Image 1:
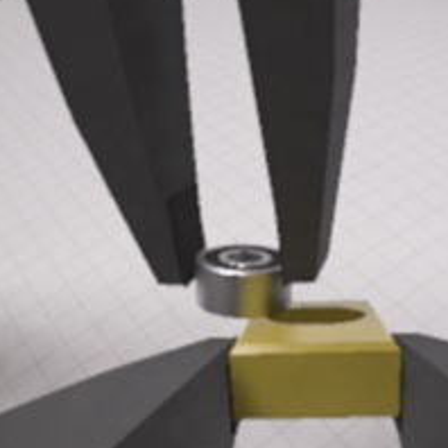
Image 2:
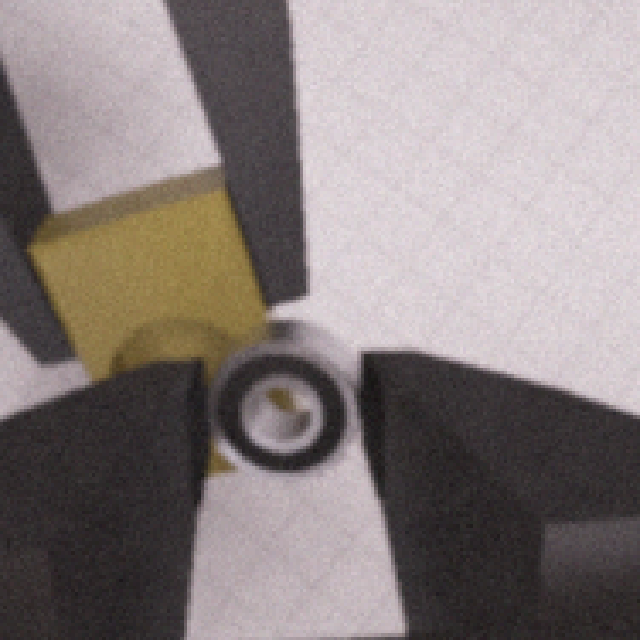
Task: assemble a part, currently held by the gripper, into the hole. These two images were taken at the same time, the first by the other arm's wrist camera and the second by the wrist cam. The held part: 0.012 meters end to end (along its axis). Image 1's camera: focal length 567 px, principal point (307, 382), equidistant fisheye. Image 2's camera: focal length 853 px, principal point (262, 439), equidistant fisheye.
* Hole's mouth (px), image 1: (316, 314)
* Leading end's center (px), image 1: (243, 299)
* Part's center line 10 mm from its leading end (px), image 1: (244, 263)
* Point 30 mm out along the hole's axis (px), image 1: (313, 196)
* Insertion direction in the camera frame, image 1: [0.03, 0.95, 0.30]
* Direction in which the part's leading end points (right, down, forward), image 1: [-0.07, 0.86, 0.50]
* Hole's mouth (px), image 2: (181, 380)
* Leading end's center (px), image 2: (290, 387)
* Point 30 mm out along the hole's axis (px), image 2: (166, 489)
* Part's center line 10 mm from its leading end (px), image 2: (283, 410)
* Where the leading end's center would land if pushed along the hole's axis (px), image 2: (289, 375)
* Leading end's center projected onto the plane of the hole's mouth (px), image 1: (244, 313)
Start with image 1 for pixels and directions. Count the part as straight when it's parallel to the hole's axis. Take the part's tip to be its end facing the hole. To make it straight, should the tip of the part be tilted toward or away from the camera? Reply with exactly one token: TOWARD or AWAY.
TOWARD
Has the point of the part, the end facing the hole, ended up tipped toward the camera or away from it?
Away from it
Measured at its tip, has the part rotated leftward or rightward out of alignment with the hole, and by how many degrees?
Leftward, 5°
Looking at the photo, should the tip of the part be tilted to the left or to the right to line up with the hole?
To the right.
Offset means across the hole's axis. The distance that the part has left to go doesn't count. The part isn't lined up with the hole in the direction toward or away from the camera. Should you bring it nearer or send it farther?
Nearer
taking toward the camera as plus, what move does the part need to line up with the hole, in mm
+5.5 mm
